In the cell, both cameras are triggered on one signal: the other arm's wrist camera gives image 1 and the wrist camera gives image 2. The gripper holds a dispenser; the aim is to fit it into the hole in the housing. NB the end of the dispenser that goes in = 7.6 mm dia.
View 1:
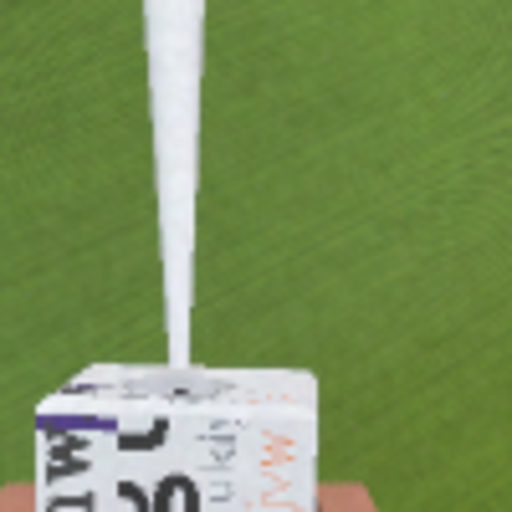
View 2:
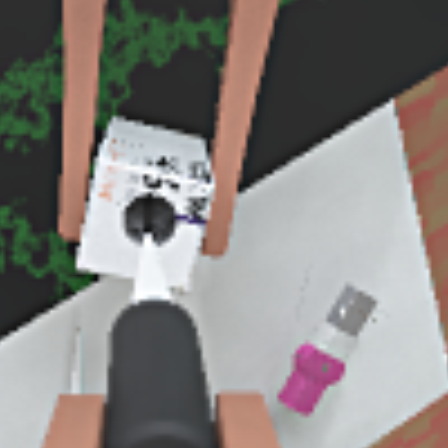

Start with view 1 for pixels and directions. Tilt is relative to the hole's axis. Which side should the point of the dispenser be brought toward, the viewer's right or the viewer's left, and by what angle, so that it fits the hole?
The viewer's left, 2°

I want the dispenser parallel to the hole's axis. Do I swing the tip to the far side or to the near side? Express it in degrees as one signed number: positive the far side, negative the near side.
+1

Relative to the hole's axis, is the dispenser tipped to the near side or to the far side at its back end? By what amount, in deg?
1 degree to the far side

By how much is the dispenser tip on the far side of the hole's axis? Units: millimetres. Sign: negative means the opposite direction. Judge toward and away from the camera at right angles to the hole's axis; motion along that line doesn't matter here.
+2.9

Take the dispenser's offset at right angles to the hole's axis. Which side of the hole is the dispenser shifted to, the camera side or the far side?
The far side, 2.9 mm.

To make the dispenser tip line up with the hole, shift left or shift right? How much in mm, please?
0.1 mm left
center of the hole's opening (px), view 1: [178, 385]
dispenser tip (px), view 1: [179, 368]
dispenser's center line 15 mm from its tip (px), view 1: [176, 185]
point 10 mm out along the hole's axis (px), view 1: [179, 262]
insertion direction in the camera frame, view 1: [-0.02, 0.97, 0.26]
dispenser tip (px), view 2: [147, 238]
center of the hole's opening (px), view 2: [149, 221]
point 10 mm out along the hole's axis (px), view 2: [149, 233]
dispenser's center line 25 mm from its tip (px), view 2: [150, 277]
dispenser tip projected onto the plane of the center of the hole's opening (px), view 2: [147, 236]
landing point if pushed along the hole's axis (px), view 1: [179, 379]

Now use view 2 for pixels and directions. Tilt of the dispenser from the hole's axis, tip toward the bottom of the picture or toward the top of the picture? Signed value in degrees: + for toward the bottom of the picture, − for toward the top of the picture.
-1
